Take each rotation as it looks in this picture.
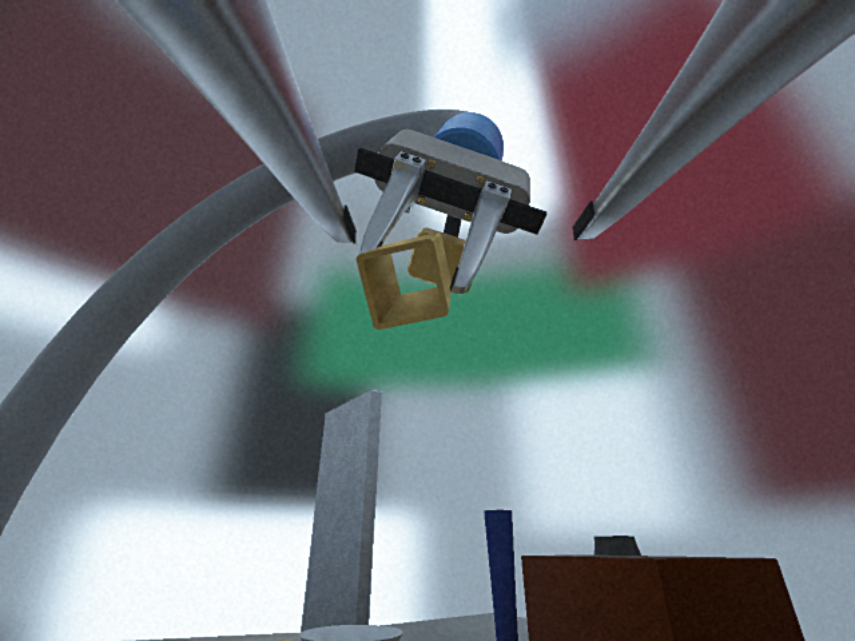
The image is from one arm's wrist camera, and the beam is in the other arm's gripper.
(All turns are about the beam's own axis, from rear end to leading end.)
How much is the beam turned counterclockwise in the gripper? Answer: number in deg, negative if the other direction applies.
31.1
